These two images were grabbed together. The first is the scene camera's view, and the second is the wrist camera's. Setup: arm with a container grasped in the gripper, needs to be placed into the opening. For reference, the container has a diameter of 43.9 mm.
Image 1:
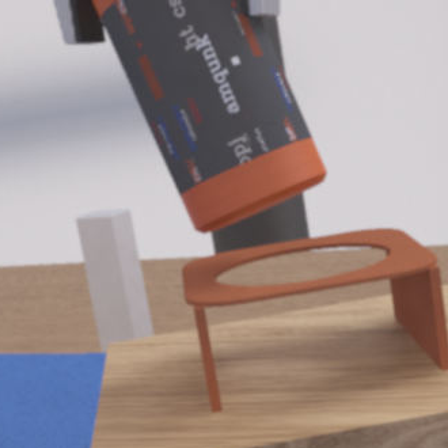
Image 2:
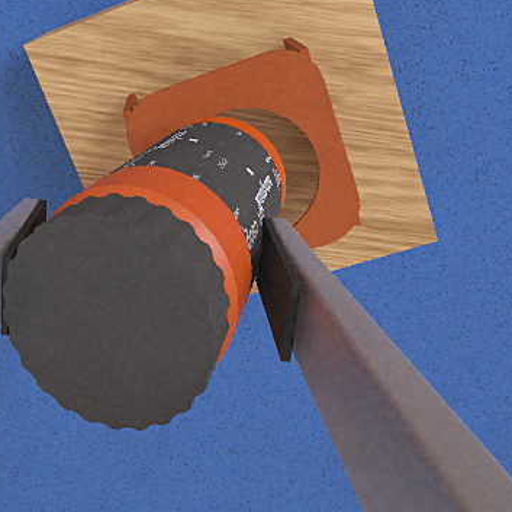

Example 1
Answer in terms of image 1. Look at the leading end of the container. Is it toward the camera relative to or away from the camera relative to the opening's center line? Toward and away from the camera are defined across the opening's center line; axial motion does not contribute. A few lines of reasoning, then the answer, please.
Image 1: leading end at (264, 207), opening at (302, 263)
Image 2: leading end at (219, 179), opening at (245, 178)
Let g be the gap along the axis, d the offset away from image 1's camera, and s the offset to the right in image 1
s ≈ -8.8 mm
In image 1 it looks 18.3 mm out along the axis: 0.98 g + 0.19 d = 18.3
In image 2 it looks -2.2 mm out along the axis: 0.38 g - 0.92 d + 0.07 s = -2.2
Solving: g = 17.0 mm, d = 8.7 mm
Answer: away

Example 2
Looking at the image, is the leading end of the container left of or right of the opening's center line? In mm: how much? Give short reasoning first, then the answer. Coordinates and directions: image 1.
Leading end at (264, 207), opening at (302, 263)
Gap along the axis ≈ 17.0 mm
Pushed straight in, it lands at (272, 262)
Its miss has a component of 28.9 px left
Scale that way ≈ 3.3 px/mm
Offset = 28.9 / 3.3 = 8.8 mm
Answer: left, 8.8 mm

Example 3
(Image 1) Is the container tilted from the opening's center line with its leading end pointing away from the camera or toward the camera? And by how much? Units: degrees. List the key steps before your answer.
If it were straight, the container would be seen about 82° from end-on
It's seen about 92° from end-on
Its rear end leans 92 - 82 = 10° away from the camera, so its leading end points toward the camera
Answer: toward, 10°

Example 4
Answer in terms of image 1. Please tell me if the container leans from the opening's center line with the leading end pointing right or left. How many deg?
right, 15°
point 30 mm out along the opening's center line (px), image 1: (287, 163)
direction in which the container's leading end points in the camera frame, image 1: [0.40, 0.91, 0.08]
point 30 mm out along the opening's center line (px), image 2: (257, 212)
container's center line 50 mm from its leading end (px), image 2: (178, 229)
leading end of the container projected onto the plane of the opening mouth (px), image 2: (216, 162)
